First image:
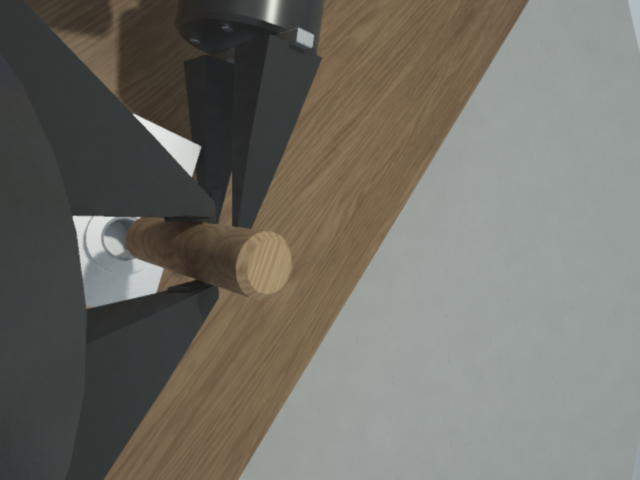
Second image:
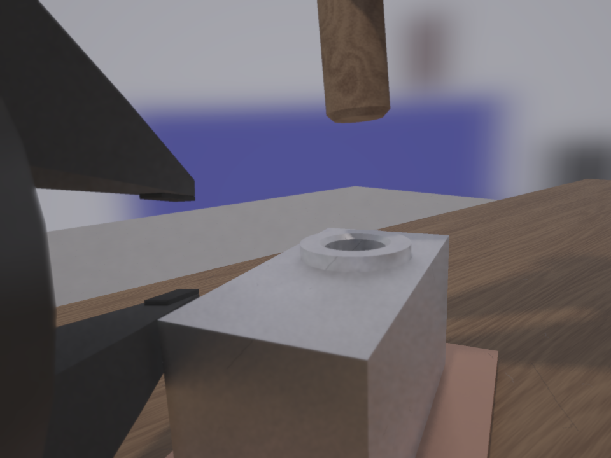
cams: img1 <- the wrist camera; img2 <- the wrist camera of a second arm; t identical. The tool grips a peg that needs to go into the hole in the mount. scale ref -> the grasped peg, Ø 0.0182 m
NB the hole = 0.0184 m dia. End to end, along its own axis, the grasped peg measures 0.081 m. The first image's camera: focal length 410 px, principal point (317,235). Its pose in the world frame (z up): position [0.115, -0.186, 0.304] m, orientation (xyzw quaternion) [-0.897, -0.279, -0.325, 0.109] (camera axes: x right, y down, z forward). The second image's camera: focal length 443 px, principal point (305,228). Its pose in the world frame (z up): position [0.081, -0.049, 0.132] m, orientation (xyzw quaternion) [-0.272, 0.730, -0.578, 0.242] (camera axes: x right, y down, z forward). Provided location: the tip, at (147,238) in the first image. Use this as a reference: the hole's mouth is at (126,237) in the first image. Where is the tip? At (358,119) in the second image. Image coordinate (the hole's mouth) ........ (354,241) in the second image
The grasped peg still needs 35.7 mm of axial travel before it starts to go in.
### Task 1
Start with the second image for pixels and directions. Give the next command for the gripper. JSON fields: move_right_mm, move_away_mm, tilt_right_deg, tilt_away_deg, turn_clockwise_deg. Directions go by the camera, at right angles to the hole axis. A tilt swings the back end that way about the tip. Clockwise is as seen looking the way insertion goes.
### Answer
{"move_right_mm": -1.6, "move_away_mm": -0.4, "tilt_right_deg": 3, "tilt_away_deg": -6, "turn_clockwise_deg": 0}
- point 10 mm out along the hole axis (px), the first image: (132,237)
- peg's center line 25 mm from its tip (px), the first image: (174,244)
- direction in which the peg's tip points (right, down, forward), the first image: [-0.69, -0.09, 0.72]
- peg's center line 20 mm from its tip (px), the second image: (353,46)
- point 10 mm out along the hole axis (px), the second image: (354,208)
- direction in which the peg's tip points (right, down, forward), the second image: [0.09, 0.99, 0.11]
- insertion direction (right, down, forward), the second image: [0.04, 0.98, 0.21]
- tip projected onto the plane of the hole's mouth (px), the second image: (360,241)
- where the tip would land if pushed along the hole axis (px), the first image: (122,238)
